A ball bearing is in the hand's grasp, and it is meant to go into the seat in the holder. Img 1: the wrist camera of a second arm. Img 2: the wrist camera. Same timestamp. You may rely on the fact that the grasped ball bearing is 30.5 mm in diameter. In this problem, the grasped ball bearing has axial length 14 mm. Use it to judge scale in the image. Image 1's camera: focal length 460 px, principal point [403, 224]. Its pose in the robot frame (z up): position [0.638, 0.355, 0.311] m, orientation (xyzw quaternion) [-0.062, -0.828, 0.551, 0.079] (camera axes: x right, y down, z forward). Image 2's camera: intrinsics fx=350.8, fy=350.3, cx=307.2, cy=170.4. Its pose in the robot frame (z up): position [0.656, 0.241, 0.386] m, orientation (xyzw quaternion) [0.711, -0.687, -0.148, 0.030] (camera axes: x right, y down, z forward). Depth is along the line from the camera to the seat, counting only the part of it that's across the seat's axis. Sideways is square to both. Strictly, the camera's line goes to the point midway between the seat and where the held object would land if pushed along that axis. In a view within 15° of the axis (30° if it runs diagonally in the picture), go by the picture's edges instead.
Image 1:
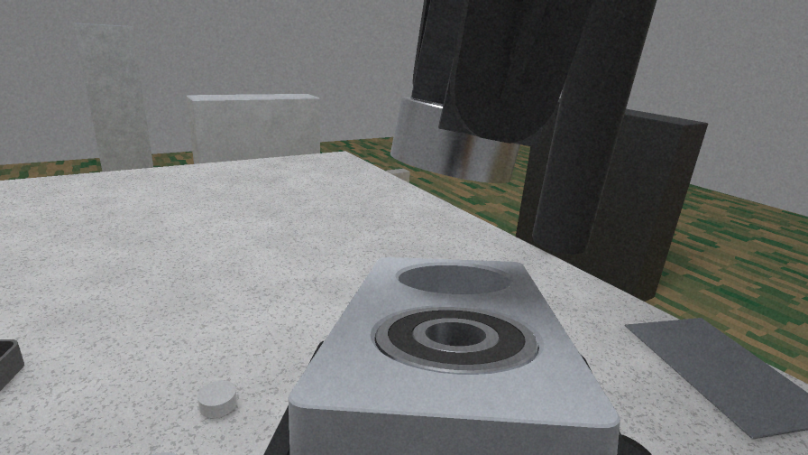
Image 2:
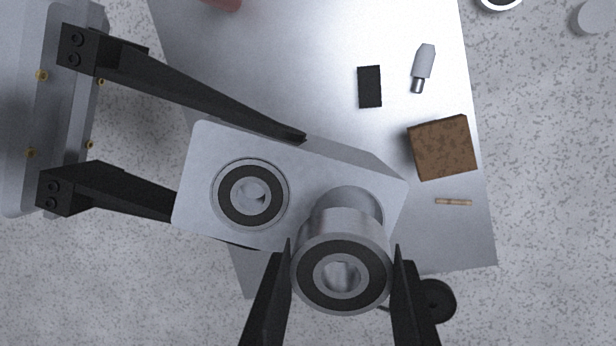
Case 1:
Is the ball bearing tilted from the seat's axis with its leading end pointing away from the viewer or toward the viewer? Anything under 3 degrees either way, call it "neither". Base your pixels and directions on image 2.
toward
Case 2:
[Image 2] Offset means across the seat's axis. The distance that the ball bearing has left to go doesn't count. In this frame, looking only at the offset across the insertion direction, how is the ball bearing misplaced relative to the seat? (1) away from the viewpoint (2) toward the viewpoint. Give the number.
2
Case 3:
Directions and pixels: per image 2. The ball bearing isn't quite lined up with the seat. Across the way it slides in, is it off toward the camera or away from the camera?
toward
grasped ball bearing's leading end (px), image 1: [450, 166]
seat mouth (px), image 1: [453, 276]
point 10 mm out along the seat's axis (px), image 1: [454, 240]
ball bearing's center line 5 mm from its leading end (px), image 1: [454, 146]
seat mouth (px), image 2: [346, 222]
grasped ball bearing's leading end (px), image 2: [341, 248]
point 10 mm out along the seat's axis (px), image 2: [351, 233]
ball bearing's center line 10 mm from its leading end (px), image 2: [341, 268]
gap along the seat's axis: 30.6 mm
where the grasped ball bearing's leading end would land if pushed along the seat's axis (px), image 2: [329, 213]
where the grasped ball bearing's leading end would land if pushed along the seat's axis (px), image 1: [446, 284]
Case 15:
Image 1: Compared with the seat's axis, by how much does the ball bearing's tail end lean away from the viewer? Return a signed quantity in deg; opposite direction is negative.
-6.3
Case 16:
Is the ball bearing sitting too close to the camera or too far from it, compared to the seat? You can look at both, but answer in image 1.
Too close
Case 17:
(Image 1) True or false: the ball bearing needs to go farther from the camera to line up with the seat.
True
